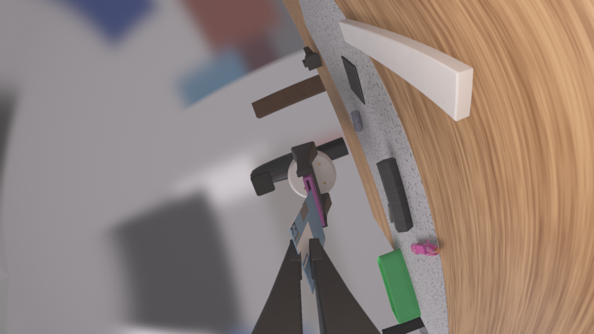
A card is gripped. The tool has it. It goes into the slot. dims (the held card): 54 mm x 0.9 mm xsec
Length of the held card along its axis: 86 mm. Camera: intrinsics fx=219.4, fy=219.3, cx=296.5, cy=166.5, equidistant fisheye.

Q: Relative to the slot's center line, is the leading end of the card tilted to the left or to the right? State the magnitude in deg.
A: right, 8 degrees
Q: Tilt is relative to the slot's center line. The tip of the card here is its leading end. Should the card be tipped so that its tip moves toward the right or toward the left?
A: Its tip should move toward the left.
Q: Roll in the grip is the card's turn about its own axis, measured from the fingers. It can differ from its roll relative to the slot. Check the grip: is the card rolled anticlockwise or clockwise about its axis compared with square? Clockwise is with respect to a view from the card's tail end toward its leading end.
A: anticlockwise
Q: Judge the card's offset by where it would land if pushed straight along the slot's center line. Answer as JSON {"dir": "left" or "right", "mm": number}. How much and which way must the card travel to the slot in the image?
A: {"dir": "left", "mm": 3.7}
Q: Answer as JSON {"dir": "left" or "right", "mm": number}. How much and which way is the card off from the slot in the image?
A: {"dir": "right", "mm": 3.7}
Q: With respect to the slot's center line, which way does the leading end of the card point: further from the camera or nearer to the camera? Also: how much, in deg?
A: further, 2 degrees
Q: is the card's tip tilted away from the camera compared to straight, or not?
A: yes
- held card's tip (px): (318, 214)
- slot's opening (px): (314, 203)
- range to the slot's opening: 24.9 cm
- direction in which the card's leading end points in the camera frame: [0.21, -0.18, 0.96]
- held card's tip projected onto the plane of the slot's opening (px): (317, 203)
